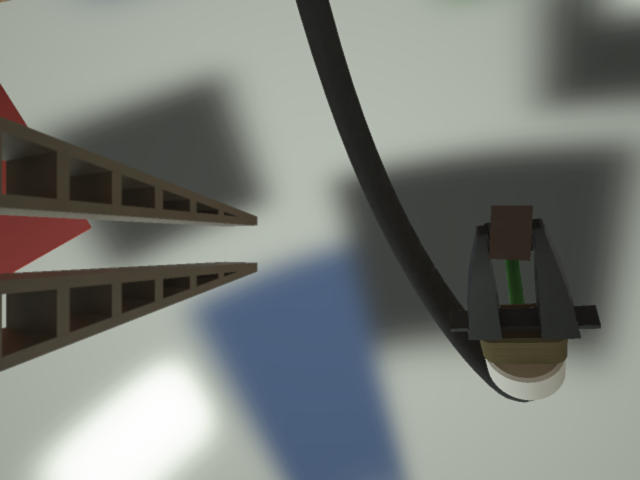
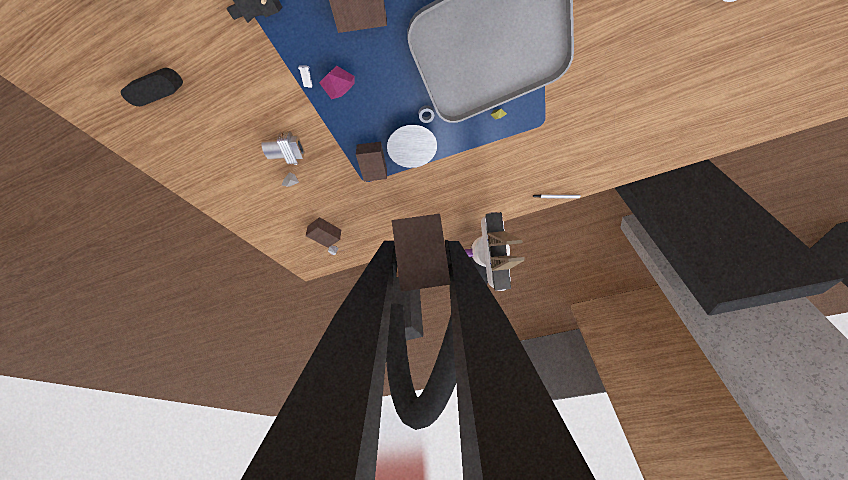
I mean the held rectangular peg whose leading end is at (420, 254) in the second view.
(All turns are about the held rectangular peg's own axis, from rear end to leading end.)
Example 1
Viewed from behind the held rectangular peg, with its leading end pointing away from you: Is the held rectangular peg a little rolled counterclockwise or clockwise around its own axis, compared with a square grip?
Counterclockwise

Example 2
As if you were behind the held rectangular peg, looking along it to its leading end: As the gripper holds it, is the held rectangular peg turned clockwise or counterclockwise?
Counterclockwise

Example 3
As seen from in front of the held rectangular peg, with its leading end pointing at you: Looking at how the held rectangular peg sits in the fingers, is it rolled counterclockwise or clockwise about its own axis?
Clockwise

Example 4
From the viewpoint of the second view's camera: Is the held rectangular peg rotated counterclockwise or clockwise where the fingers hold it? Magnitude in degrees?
Counterclockwise, 9°
